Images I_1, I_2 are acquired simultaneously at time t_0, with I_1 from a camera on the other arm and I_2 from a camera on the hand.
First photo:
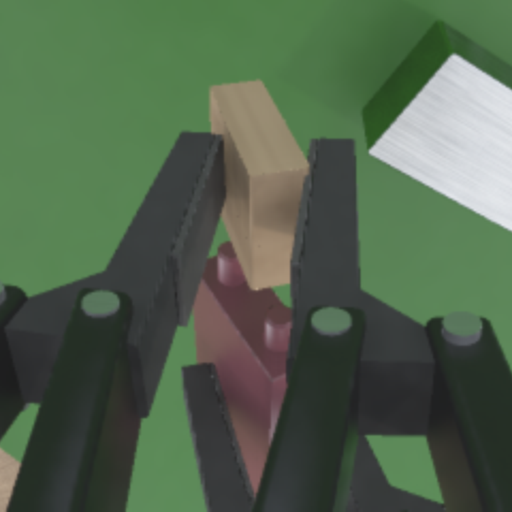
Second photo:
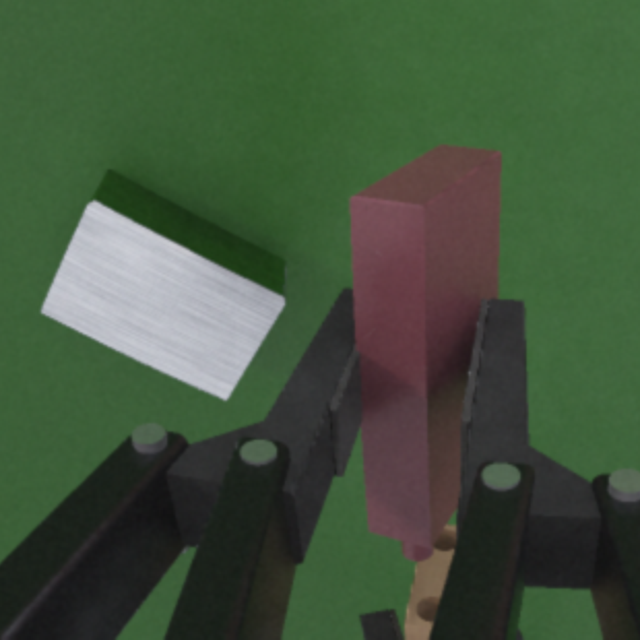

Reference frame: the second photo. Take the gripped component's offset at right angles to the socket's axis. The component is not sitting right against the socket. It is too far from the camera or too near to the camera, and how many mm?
Too far from the camera, by 2 mm.

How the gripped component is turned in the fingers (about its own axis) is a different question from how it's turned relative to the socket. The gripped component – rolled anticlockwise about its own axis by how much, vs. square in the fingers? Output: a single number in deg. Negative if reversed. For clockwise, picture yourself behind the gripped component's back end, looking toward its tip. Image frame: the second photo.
-15

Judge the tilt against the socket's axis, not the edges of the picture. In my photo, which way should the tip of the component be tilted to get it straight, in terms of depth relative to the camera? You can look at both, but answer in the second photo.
Away from the camera

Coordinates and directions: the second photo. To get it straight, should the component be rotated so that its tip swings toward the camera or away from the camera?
Away from the camera

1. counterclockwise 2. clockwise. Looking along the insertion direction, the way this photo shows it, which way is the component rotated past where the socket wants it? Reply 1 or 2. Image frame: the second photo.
2

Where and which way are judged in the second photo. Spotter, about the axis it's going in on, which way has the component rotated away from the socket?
Clockwise
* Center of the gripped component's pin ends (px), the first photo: (255,281)
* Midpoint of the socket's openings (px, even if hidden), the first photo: (256,236)
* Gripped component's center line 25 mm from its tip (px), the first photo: (254,355)
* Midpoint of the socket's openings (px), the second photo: (438,573)
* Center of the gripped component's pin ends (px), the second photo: (437,524)
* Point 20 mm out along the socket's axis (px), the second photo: (436,507)
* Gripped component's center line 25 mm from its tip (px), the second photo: (434,417)
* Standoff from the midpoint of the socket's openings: 13 mm
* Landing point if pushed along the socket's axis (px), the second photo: (438,565)
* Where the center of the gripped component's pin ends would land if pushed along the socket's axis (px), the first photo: (254,228)
